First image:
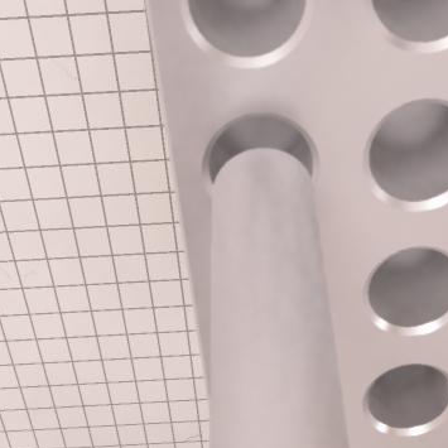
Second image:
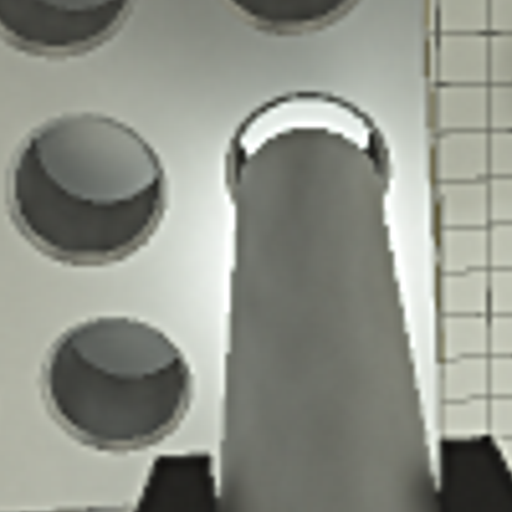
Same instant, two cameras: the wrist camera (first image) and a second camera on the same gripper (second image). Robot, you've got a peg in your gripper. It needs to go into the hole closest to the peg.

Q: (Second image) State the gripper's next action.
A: It's lined up and straight, so push it straight in.
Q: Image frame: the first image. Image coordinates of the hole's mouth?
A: (261, 170)
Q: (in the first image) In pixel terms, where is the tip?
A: (262, 190)
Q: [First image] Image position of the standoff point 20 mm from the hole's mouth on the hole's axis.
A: (264, 226)
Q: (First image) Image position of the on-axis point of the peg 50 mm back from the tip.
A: (273, 362)
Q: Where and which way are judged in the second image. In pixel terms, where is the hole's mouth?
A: (307, 171)
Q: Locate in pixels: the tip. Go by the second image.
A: (308, 189)
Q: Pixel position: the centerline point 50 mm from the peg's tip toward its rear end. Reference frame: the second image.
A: (319, 367)
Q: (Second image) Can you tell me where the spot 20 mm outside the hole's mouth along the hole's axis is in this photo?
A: (311, 228)
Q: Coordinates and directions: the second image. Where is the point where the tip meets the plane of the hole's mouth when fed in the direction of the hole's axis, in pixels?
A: (307, 170)
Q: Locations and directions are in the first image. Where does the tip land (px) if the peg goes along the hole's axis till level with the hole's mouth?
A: (261, 171)
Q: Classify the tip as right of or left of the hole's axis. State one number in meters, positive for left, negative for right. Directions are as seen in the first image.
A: 0.000
